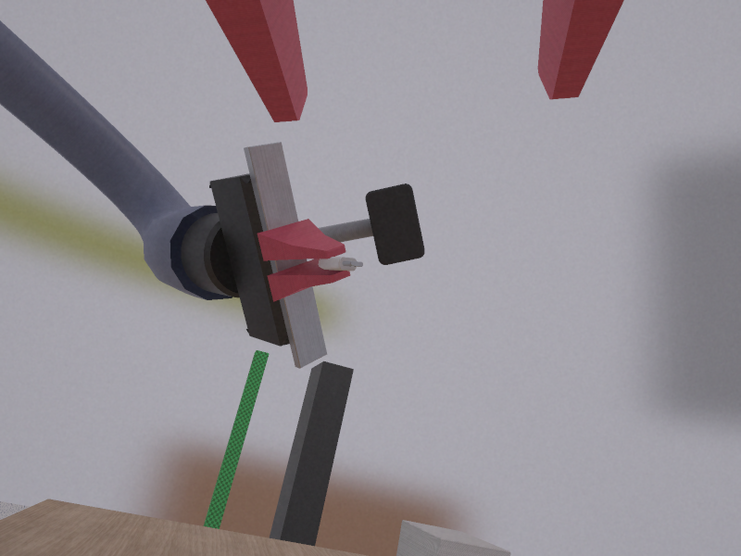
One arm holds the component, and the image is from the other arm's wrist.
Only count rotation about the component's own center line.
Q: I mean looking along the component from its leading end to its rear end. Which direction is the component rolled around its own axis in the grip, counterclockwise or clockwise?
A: clockwise
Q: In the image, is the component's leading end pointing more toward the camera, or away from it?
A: toward
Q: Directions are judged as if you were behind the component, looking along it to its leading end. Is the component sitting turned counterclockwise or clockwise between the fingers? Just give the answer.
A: counterclockwise
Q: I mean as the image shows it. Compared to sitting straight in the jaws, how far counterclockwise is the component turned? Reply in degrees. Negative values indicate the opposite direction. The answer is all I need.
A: -21
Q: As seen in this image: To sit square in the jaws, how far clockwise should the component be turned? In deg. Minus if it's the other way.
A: -21
